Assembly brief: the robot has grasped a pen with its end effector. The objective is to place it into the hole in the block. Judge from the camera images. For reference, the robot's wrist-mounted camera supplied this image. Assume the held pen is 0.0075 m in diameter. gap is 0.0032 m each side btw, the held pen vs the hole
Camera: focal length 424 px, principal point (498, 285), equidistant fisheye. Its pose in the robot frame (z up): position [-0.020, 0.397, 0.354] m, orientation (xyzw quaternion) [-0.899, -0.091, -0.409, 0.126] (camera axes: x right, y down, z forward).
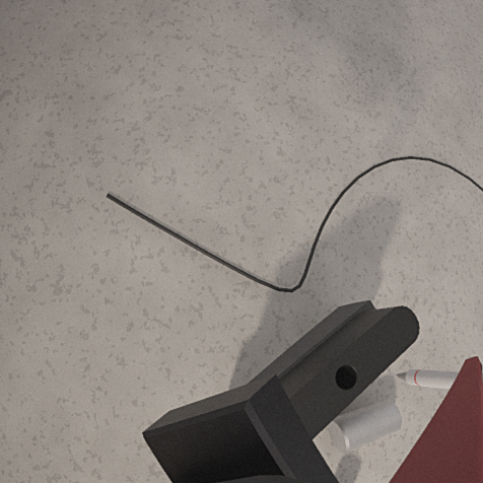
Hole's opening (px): (346, 377)
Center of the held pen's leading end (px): (394, 375)
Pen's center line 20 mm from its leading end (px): (417, 377)
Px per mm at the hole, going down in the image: 1.7
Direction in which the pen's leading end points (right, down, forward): [-0.73, 0.12, 0.68]
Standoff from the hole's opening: 43.1 mm
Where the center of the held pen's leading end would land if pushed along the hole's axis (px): (355, 371)
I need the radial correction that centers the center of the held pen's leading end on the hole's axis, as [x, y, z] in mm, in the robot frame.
[-5.0, -4.5, -0.5]
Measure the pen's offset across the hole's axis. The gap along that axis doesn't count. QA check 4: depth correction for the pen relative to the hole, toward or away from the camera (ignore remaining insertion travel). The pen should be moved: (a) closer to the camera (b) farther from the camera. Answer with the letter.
a
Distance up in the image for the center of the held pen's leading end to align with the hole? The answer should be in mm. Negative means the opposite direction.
-4.4
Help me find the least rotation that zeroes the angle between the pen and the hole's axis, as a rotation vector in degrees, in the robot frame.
[0, 0, 0]
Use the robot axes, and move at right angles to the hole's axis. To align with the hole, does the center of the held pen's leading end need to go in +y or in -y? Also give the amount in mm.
4.5 mm -y
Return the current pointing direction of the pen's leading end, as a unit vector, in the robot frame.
[0.04, 0.05, -1.00]
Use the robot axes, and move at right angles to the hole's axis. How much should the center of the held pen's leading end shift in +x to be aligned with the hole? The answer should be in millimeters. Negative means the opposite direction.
-5.0
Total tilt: 0°
